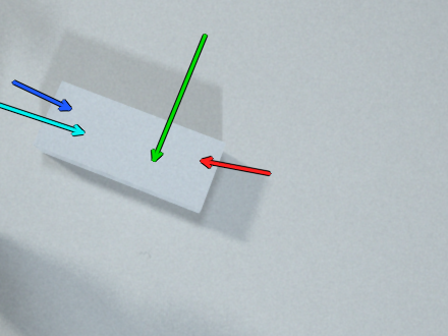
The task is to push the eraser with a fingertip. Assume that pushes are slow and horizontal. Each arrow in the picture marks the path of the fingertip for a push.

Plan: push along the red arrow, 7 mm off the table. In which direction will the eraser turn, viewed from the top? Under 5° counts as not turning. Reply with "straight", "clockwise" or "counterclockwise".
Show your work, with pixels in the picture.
The push goes from [269, 173] to [202, 160].
In the picture, it goes mostly left.
The center of mass is at [131, 147].
The push's line passes through the center of mass.
Pushing left, through the center of mass, slides it with almost no turn.
Answer: straight
